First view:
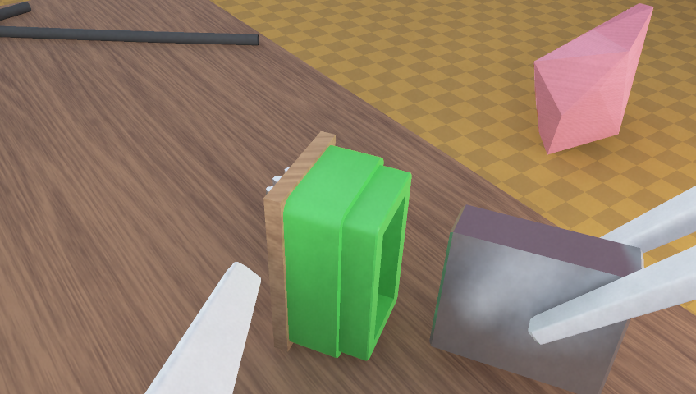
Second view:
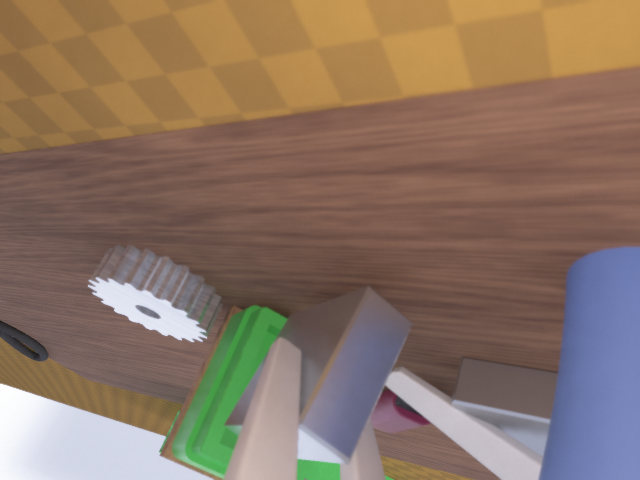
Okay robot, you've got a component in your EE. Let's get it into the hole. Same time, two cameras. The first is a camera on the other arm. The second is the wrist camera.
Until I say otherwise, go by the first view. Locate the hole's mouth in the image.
[389, 270]

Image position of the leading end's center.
[445, 275]

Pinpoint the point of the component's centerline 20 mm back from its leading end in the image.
[518, 296]

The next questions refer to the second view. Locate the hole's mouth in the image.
[269, 392]

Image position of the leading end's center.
[277, 382]

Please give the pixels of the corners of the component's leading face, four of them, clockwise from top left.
[289, 319], [322, 344], [264, 450], [226, 424]

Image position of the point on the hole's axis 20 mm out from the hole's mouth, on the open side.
[297, 388]

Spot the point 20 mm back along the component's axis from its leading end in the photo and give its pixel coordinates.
[309, 377]

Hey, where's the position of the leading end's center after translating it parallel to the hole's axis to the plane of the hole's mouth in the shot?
[257, 385]

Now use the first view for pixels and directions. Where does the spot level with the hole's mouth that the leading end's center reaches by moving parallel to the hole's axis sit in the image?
[394, 260]

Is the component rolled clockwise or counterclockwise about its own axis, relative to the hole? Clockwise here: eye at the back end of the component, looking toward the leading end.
Clockwise

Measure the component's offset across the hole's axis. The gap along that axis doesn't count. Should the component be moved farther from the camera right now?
No

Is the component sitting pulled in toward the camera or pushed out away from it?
Pushed out away from the camera, 3.4 mm.

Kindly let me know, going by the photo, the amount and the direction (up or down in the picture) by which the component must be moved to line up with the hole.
Down, 3.0 mm

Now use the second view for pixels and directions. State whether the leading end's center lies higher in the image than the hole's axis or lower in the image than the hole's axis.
Higher

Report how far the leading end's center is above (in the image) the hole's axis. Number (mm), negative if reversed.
2.7
